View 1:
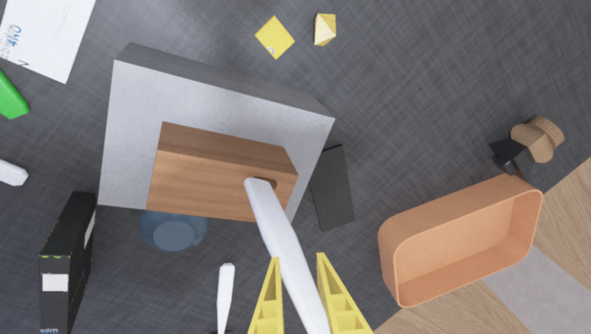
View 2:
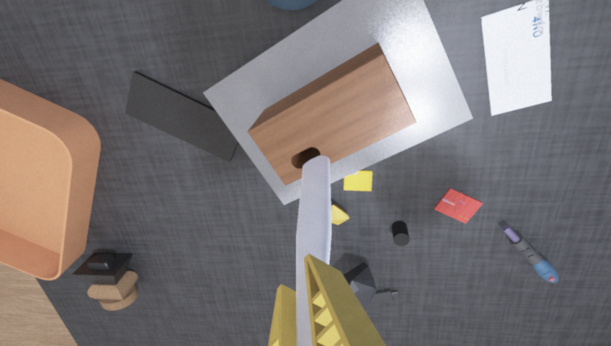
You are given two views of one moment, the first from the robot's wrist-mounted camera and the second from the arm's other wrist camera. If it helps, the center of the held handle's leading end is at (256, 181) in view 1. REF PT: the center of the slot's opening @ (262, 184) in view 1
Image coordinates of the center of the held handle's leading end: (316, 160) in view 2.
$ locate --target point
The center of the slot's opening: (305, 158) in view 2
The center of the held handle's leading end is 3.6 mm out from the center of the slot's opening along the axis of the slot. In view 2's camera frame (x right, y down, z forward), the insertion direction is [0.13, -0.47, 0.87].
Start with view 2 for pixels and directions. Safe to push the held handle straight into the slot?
Not yet. Tilt the held handle's tail end 6° to the left and 4° nearer to the camera, pivoting on its leading end. Roll it 3° anticlockwise, as seen from its tail end. Shift the held handle 6 mm to the left and 2 mm further from the camera. Then guide it straight in.
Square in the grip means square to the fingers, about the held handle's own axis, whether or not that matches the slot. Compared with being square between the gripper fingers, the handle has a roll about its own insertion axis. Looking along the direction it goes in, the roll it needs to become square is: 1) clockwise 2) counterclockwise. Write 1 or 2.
2
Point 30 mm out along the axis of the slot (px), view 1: (273, 214)
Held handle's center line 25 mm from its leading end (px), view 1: (264, 202)
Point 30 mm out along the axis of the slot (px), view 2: (297, 184)
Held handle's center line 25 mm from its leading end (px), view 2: (315, 187)
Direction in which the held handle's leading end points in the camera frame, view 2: [0.05, -0.56, 0.83]
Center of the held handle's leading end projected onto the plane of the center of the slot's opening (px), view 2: (317, 157)
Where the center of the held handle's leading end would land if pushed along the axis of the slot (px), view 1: (255, 178)
